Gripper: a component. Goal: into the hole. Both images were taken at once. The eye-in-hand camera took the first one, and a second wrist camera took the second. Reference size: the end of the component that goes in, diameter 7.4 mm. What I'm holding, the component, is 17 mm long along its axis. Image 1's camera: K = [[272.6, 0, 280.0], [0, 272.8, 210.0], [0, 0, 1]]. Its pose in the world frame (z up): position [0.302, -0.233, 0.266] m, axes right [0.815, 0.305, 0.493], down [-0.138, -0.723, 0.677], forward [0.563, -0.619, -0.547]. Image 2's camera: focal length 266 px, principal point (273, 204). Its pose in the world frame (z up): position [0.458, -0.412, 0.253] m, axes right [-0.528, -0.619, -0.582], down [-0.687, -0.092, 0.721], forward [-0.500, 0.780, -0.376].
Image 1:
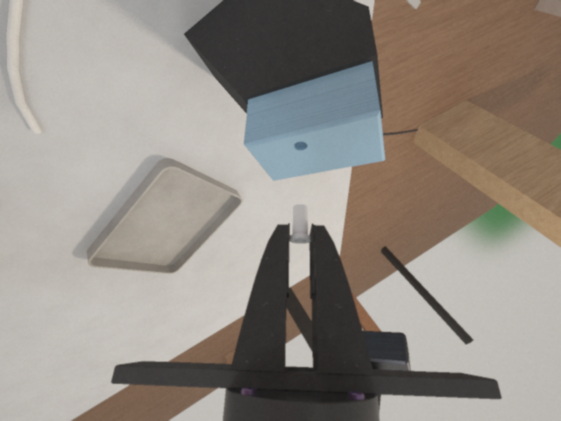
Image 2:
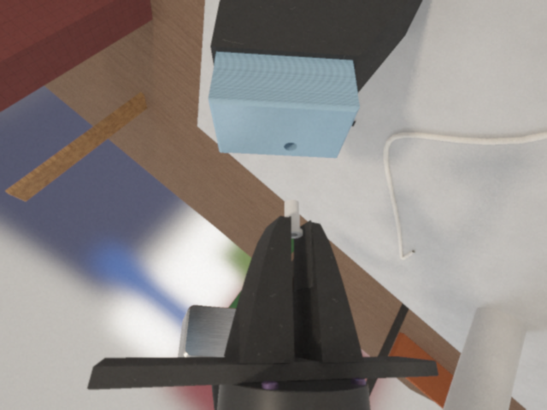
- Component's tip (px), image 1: (300, 207)
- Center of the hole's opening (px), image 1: (300, 146)
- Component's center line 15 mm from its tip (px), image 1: (300, 236)
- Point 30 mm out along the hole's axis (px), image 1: (300, 194)
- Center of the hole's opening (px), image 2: (290, 146)
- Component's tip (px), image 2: (291, 202)
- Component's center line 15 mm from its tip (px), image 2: (292, 230)
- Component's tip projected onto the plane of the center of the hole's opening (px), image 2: (291, 145)
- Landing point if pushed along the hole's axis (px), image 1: (300, 147)
